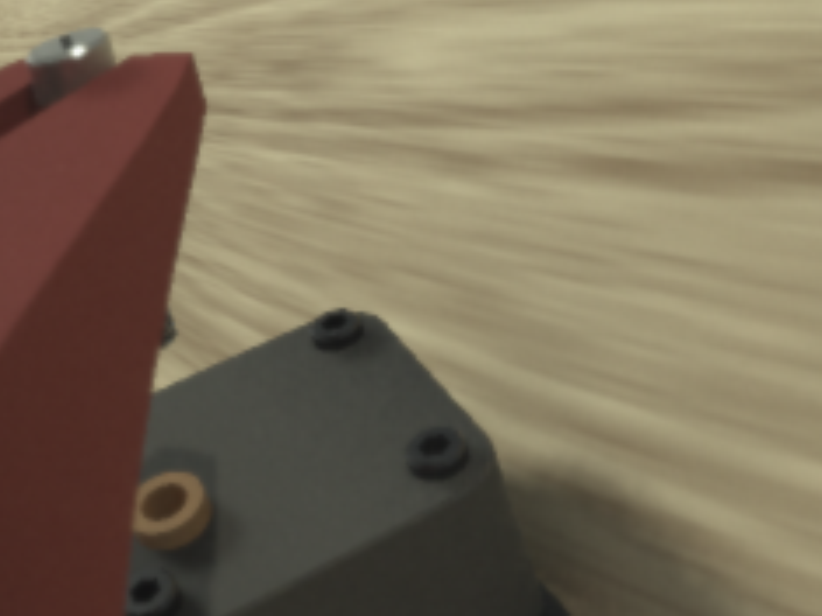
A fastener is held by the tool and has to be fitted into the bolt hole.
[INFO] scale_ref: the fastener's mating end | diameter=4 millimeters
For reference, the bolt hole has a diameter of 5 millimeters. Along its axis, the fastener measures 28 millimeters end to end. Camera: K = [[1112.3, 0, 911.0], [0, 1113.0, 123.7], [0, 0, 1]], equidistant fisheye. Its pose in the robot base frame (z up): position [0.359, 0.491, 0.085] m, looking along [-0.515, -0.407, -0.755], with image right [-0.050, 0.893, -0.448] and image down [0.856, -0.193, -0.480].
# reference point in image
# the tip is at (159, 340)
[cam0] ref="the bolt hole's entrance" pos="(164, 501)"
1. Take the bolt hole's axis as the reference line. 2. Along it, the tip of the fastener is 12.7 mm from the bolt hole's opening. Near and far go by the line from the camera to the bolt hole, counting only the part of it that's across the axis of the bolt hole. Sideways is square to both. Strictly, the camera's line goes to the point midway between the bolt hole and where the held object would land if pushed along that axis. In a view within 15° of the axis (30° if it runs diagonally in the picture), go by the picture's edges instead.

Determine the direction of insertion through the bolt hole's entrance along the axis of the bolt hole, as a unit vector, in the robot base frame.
[0.54, -0.34, -0.77]
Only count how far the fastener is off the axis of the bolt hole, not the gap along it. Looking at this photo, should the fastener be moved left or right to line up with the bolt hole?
It should be moved left.
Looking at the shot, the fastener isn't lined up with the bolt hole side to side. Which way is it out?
Right
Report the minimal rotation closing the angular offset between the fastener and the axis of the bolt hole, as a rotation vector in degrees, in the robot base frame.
[-1, 2, -1]
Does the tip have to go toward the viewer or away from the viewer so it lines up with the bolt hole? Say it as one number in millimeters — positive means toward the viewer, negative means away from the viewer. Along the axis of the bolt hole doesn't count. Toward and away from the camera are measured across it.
5
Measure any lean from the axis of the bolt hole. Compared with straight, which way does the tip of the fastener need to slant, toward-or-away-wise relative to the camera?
Away from the camera
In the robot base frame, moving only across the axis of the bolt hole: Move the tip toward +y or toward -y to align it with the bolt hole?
+y
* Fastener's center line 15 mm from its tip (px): (107, 188)
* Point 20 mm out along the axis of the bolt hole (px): (79, 321)
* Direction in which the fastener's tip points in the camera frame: [0.02, 0.92, 0.40]
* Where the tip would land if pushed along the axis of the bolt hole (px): (206, 449)
